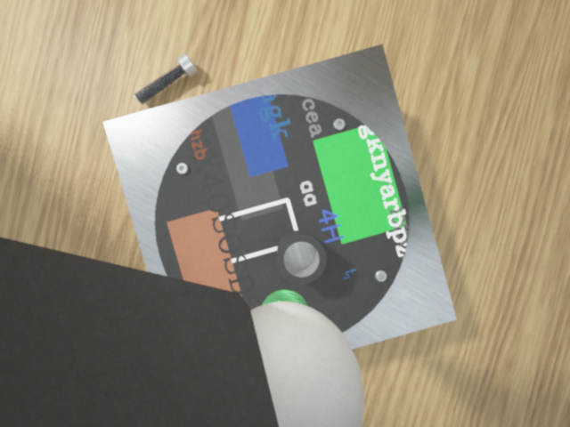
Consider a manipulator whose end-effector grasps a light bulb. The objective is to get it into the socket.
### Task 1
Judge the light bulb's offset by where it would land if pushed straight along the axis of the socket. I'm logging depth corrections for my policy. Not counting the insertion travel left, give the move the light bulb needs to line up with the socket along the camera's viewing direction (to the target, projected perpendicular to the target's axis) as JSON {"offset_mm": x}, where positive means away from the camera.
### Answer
{"offset_mm": -6}
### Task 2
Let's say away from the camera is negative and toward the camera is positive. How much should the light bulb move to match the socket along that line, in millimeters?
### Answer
+6 mm
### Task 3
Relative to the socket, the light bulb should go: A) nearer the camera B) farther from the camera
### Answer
A
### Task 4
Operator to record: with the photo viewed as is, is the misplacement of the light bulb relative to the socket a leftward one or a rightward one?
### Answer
Leftward
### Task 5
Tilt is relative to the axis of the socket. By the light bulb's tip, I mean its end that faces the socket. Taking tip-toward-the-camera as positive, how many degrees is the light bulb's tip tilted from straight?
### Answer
-3 degrees
